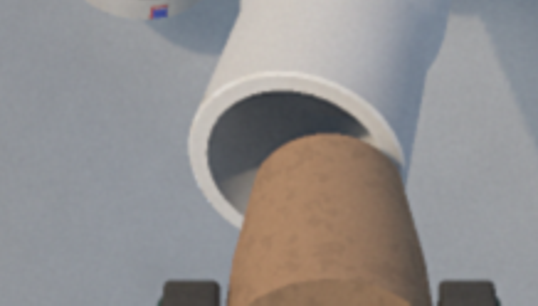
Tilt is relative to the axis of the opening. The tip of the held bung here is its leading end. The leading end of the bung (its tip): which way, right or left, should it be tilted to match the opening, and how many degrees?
Right, 11°
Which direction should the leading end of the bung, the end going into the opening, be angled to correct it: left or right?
right
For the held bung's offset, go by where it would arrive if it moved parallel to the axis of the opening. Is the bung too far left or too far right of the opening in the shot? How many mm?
Right, 5 mm
